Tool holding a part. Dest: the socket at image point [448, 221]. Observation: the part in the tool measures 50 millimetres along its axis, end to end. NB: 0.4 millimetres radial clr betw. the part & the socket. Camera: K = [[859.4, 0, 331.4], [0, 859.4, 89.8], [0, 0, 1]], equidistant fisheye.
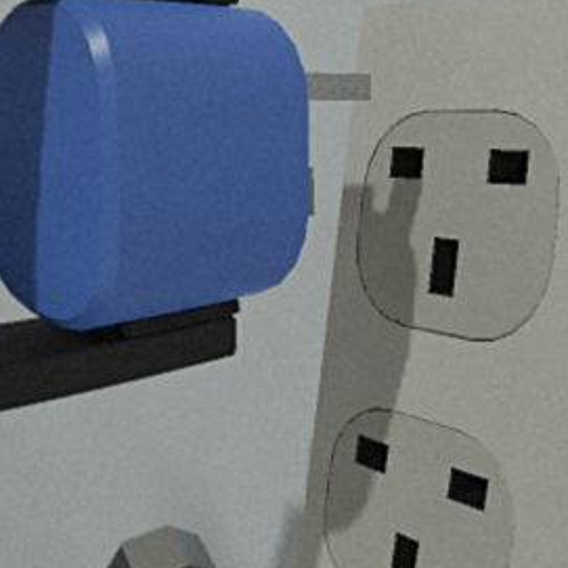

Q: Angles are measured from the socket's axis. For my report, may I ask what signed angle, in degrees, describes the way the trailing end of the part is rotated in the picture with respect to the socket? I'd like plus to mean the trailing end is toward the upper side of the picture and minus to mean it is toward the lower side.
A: -10°
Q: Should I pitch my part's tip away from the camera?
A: No.
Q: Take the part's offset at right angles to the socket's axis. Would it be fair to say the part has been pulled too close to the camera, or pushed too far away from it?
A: pushed
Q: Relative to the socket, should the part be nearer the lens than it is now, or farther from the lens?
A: Nearer
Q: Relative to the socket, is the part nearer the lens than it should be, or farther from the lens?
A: Farther
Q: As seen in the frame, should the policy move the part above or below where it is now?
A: Below
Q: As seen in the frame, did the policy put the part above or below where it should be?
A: Above
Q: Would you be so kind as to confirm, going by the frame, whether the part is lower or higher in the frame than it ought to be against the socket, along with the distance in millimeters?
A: Higher, 9.1 mm
